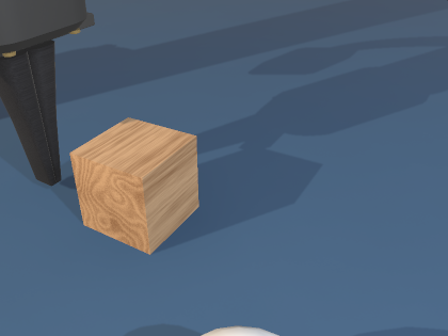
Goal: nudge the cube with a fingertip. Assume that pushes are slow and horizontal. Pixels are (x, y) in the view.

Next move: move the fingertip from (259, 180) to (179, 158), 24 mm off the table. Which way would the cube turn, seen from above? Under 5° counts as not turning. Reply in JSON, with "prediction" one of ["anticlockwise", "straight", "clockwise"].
{"prediction": "anticlockwise"}

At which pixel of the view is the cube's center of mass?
(138, 181)

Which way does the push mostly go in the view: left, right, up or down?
left
